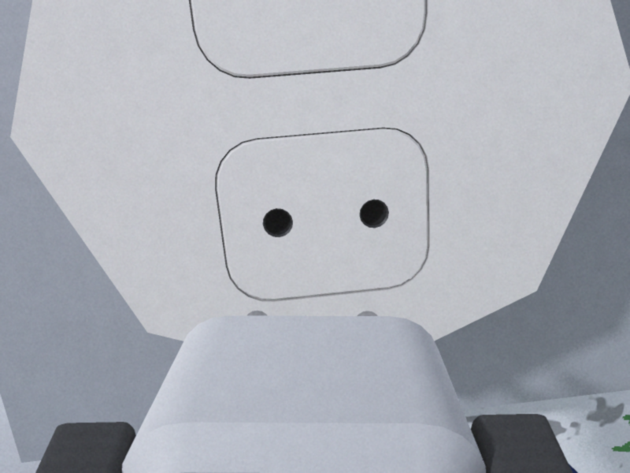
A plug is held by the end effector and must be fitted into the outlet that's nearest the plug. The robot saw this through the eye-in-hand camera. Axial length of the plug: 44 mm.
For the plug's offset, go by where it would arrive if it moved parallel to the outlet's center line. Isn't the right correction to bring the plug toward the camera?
Yes
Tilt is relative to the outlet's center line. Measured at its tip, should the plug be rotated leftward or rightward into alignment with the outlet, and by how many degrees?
Leftward, 5°
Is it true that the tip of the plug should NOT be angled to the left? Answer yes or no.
no
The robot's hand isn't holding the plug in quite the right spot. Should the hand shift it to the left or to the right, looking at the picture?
It should shift it to the right.
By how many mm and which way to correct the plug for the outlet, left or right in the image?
7 mm right
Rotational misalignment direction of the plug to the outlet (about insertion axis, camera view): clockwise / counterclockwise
clockwise
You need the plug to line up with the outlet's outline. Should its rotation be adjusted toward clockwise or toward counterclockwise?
It should be adjusted toward counterclockwise.
